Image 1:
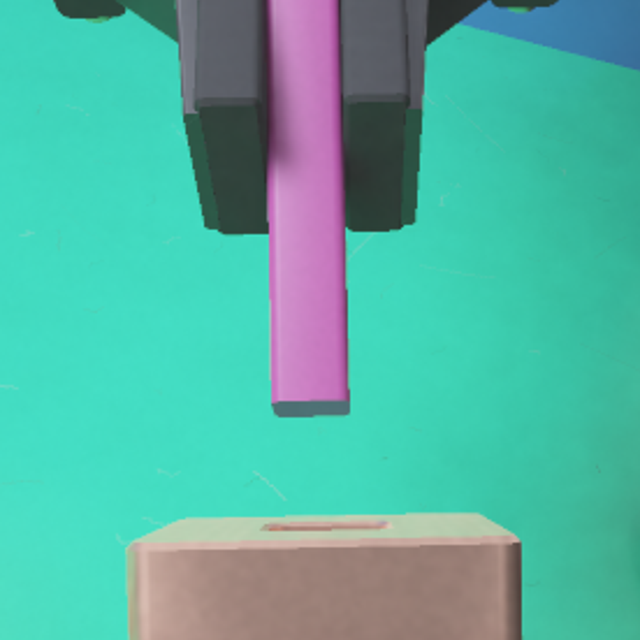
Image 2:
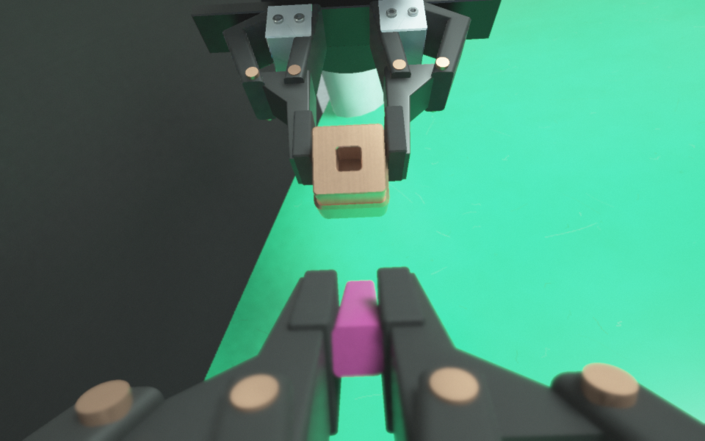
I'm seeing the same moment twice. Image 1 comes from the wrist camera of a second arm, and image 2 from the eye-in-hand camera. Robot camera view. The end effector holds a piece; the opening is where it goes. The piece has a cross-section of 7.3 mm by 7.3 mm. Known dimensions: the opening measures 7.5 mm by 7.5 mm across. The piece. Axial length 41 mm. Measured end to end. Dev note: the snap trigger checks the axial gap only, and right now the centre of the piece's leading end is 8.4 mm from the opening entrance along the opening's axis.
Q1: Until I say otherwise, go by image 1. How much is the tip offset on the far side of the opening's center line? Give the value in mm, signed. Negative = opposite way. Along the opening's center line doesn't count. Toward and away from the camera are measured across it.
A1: +39

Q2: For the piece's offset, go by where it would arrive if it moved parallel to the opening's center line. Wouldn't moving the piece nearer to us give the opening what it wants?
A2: Yes

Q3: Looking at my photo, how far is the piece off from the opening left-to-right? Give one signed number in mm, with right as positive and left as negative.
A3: -1 mm

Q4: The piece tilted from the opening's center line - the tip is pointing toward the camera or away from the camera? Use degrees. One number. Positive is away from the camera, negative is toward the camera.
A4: -11

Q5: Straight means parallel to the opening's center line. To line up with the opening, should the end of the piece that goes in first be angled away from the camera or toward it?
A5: away

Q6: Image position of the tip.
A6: [311, 408]

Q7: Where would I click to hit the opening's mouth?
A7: [326, 525]

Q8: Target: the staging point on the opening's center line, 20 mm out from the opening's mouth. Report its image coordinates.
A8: [320, 201]

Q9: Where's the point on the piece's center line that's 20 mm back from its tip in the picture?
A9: [307, 206]

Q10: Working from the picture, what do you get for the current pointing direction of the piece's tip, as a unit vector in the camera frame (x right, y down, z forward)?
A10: [0.02, 0.99, -0.13]

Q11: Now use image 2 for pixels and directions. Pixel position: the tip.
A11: [360, 295]

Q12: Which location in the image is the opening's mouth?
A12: [348, 158]

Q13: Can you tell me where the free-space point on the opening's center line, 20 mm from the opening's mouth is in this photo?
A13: [344, 130]

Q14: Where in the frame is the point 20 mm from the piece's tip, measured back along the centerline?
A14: [359, 314]

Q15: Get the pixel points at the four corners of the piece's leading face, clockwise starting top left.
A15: [345, 281], [374, 280], [375, 308], [346, 310]

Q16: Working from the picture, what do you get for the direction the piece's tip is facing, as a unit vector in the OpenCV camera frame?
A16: [0.02, 0.01, 1.00]

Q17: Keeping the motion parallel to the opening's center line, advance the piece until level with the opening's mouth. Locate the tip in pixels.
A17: [361, 294]

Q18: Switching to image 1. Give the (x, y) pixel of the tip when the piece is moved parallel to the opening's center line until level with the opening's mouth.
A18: [313, 497]

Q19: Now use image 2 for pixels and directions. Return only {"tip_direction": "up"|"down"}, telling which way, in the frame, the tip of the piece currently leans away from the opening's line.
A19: {"tip_direction": "up"}

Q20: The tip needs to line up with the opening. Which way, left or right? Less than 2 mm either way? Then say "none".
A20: left

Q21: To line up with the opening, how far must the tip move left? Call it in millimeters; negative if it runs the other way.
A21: +4
